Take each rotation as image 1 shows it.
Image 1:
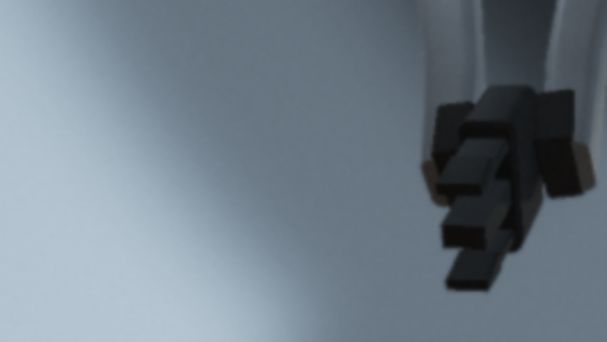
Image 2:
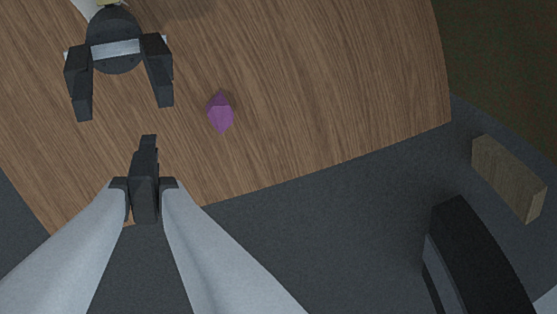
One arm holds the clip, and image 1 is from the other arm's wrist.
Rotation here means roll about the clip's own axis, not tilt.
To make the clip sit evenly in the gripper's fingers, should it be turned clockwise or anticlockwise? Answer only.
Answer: Anticlockwise

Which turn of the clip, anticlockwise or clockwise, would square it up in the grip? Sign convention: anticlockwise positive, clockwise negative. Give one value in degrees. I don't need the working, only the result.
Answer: 6
